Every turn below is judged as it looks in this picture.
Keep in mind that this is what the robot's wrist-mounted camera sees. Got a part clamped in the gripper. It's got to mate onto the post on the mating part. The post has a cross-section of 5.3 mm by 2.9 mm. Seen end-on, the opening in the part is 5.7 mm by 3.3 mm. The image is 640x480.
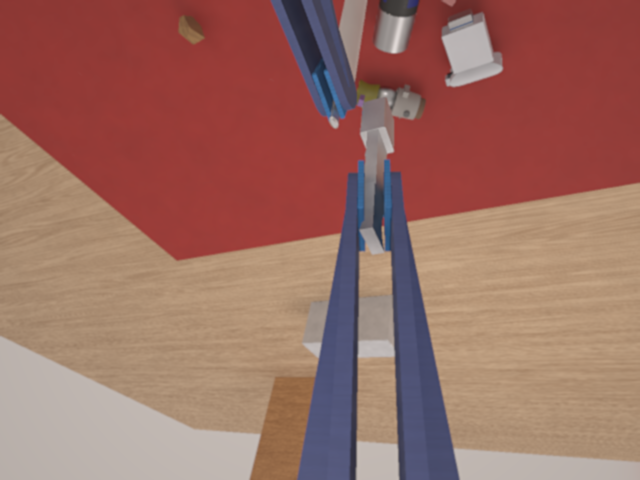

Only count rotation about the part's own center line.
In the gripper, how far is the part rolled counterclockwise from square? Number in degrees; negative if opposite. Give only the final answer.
16
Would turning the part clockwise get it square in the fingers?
yes
